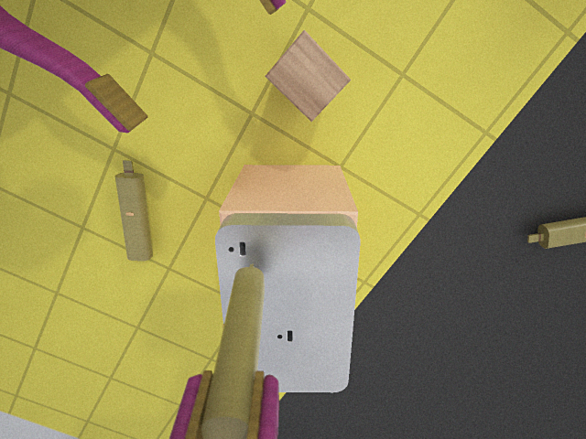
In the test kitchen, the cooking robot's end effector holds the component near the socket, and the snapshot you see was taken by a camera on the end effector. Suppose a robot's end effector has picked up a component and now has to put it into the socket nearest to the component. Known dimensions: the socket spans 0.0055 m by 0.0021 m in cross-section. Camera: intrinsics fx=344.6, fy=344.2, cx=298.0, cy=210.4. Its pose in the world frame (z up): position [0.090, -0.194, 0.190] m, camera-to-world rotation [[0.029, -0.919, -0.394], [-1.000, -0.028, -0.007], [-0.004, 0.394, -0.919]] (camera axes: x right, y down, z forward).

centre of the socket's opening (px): x=242, y=249
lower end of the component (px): x=252, y=269
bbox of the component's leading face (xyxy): [249, 263, 254, 274]
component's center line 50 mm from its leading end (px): x=233, y=391
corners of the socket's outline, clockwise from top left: x=239, y=242, x=244, y=242, x=245, y=255, x=240, y=255
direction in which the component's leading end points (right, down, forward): [-0.03, -0.45, 0.89]
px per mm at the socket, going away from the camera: 2.4
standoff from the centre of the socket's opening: 0.3 mm
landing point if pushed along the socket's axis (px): x=252, y=268
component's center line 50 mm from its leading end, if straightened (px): x=225, y=381

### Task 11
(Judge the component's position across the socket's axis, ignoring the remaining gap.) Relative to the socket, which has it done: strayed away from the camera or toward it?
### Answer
away

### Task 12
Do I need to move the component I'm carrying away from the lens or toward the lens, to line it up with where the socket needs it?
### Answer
I need to move it toward the lens.

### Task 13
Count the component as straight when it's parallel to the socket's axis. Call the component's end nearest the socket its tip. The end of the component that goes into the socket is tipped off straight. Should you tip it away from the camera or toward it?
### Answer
away

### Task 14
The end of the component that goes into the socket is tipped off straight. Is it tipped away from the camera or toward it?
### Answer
toward

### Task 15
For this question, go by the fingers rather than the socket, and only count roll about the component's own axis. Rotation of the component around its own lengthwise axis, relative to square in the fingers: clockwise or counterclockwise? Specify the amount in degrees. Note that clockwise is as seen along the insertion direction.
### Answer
clockwise, 0.1 degrees

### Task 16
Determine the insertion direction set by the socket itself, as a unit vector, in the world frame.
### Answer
[0.00, 0.00, -1.00]

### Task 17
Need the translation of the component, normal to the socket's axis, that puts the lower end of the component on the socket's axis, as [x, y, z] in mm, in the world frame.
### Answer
[8.2, 3.4, 0.0]

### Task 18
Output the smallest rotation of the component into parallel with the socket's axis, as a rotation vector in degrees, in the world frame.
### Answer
[-2, 4, 0]

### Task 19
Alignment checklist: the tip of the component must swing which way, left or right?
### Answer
right

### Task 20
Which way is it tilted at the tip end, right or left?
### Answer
left
